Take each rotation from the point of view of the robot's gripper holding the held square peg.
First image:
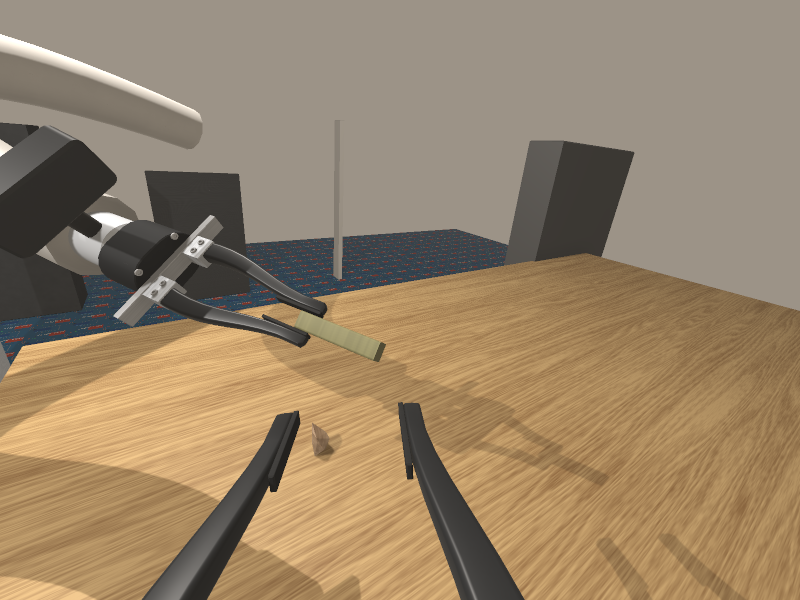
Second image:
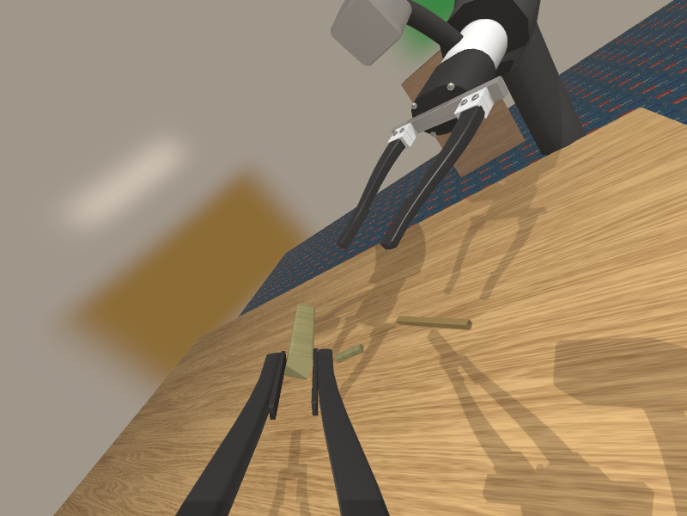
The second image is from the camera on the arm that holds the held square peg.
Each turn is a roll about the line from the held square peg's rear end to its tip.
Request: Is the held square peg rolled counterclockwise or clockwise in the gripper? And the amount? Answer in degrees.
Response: Clockwise, 18°
